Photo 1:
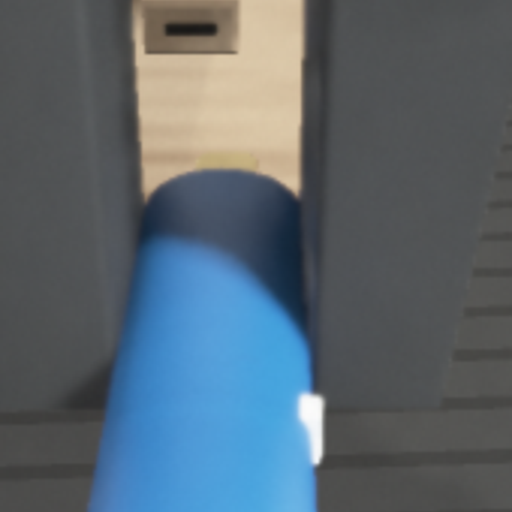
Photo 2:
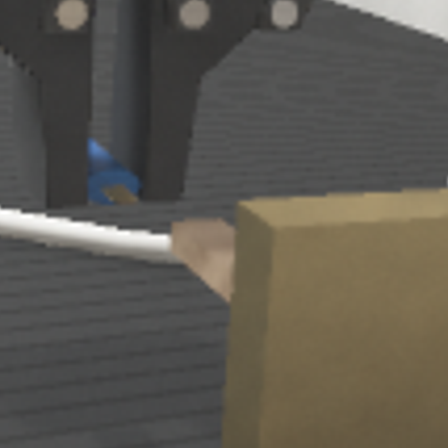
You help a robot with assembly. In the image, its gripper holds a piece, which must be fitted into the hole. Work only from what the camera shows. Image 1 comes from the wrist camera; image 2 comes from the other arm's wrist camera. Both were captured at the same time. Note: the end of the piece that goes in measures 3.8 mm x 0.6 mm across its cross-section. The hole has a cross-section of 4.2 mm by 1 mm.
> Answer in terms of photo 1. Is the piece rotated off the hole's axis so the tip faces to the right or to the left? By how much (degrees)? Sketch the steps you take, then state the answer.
Tip at (227,154)
30 mm back along its center line: (206,448)
If it were straight, that would be at (217,449)
The difference has a component of 11.1 px to the left
At about 23.1 px/mm, that's 11.1 / 23.1 = 0.5 mm
Its rear end leans asin(0.5 / 30) = 1° that way, so its tip points to the right
Answer: 1° right

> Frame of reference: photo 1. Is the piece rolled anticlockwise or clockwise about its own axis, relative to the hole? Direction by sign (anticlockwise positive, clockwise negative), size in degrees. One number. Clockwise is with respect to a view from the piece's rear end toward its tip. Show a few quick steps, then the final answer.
Across its tip, its midline runs from (206,154) to (247,155)
Matched to the hole, that would run from (206,154) to (247,155)
So it's rolled about 0°
Answer: 0
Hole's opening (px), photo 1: (190,29)
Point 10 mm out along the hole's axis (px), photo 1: (185,78)
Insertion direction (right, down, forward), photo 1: [0.00, -0.58, 0.81]
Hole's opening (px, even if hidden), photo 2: (194,233)
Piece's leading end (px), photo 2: (126,201)
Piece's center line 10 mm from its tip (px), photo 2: (107,183)
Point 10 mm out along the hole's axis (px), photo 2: (169,213)
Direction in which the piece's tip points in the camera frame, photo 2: [0.42, 0.20, -0.89]
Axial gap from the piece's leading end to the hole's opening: 20.3 mm
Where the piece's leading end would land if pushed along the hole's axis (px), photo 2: (173,241)
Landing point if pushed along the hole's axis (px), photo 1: (230,42)

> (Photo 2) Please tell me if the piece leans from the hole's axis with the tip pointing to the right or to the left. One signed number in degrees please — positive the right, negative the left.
-1
